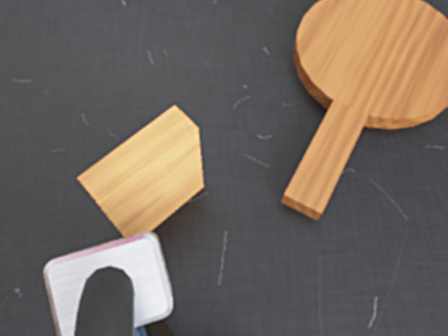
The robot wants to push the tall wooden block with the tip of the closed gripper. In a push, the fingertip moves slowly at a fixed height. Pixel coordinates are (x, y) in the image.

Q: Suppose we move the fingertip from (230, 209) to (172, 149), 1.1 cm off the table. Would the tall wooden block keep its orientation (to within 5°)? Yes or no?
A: No
